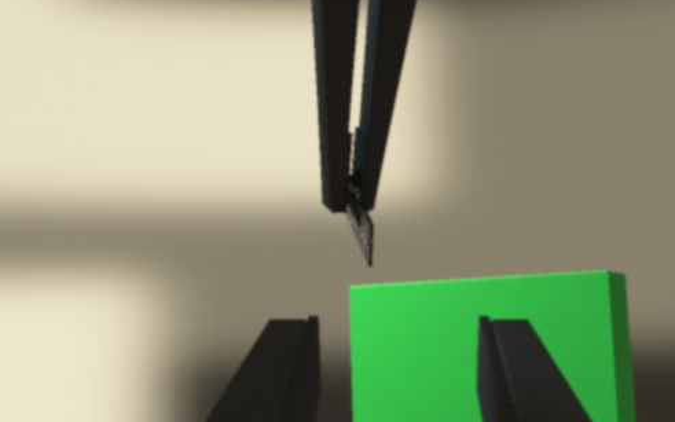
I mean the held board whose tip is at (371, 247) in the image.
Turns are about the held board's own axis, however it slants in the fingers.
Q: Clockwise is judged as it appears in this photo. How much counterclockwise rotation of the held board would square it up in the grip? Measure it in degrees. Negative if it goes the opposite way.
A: -15
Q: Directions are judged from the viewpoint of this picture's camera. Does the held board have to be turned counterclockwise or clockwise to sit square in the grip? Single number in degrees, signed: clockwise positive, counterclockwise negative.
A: 15
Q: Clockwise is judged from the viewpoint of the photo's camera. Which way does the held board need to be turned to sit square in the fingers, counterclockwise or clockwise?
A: Clockwise
